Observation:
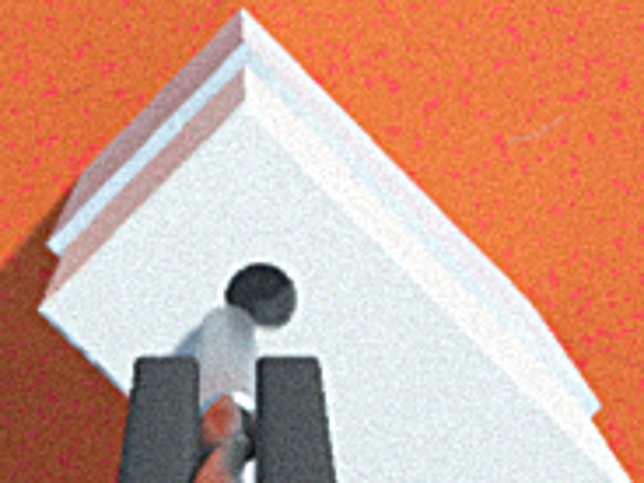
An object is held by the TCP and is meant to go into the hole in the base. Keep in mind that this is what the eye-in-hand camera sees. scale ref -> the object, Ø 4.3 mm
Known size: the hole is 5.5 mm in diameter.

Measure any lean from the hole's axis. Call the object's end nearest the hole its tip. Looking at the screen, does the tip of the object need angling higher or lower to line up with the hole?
Lower
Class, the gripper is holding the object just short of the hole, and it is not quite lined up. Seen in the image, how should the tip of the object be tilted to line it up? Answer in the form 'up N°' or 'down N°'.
down 2°
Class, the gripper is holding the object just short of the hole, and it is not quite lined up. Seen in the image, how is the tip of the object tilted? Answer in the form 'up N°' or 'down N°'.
up 2°
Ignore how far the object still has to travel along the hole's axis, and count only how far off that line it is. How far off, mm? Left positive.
2.5 mm
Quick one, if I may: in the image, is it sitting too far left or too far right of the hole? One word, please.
left
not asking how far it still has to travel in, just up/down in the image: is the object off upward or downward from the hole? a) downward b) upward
a
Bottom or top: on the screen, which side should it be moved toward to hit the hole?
top
